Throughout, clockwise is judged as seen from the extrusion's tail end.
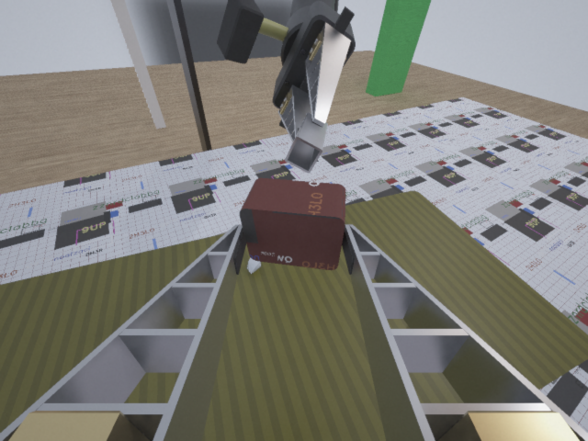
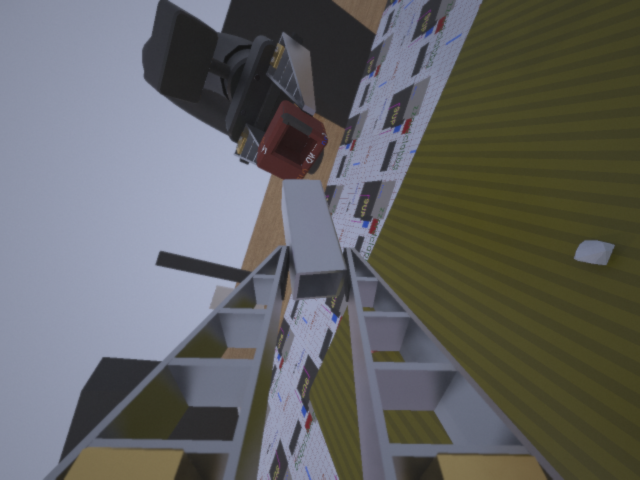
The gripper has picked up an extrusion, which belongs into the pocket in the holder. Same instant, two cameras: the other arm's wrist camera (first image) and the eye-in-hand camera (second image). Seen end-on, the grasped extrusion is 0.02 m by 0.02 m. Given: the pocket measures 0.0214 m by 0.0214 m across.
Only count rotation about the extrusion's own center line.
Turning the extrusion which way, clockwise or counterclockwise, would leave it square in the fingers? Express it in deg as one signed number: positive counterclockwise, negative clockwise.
7
